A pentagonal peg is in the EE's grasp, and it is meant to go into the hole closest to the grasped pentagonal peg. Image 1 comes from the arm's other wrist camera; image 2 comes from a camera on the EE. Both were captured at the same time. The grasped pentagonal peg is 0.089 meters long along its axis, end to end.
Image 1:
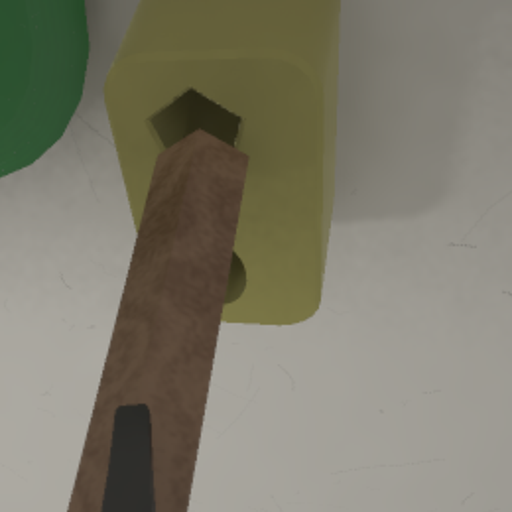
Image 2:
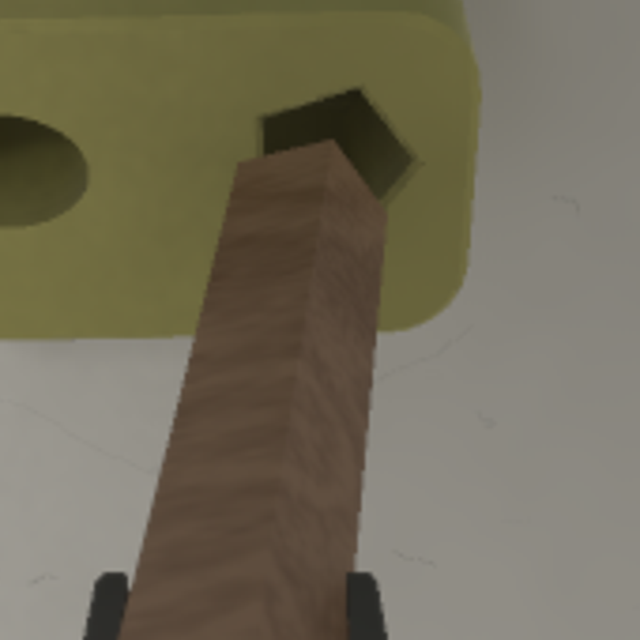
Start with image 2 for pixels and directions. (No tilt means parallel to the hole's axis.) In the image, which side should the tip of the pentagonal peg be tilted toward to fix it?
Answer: Left
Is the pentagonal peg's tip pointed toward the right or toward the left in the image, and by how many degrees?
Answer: Toward the right, 6°
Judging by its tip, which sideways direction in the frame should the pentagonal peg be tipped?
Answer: Left
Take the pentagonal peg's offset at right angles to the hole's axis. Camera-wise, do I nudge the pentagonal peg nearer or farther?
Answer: nearer
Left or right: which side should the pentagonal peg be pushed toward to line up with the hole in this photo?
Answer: right
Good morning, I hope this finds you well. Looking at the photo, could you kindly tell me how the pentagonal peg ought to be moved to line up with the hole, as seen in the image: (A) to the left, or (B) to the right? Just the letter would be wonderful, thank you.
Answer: B
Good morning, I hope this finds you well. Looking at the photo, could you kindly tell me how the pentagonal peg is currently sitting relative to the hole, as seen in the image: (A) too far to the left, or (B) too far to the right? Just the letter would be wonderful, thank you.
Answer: A
